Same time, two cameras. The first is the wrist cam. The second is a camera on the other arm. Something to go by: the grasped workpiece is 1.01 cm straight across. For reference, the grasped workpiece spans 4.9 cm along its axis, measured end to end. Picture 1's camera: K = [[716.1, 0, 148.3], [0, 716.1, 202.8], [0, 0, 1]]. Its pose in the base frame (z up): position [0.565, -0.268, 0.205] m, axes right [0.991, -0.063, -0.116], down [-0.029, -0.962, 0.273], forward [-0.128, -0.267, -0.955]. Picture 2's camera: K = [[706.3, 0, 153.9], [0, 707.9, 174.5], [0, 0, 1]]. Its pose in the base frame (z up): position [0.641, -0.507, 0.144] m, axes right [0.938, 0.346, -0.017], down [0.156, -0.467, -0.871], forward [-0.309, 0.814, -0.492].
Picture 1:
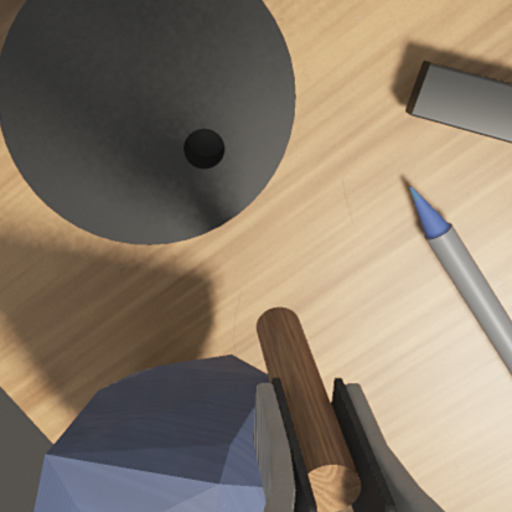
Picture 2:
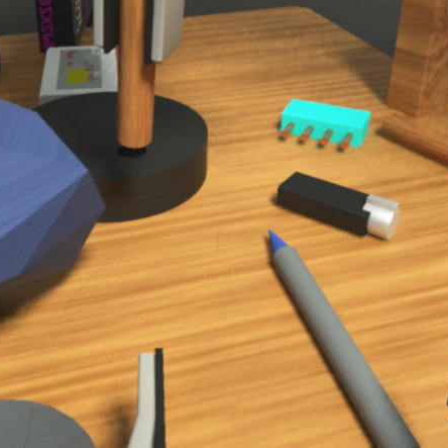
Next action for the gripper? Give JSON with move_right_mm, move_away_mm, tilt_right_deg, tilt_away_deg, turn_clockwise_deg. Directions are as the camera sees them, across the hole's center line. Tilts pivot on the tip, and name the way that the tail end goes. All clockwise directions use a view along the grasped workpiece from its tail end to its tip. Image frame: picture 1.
{"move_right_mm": -16.8, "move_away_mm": -36.3, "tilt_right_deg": -7, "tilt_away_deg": -7, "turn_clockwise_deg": 0}
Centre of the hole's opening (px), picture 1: (204, 149)
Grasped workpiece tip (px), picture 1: (278, 325)
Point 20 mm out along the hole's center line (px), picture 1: (200, 166)
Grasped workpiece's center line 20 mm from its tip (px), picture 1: (295, 379)
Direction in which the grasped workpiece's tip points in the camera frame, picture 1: [-0.01, -0.38, 0.92]
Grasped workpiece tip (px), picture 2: (134, 137)
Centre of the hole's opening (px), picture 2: (131, 150)
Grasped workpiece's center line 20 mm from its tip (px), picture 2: (136, 76)
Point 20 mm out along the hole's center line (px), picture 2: (129, 98)
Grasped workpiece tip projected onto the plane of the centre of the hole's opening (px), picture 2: (136, 211)
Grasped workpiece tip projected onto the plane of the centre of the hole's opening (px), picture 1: (272, 284)
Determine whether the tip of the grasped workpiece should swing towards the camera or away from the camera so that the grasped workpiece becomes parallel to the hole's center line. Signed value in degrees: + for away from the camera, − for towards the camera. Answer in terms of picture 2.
-9
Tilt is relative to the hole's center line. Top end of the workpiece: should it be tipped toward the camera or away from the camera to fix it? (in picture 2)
away
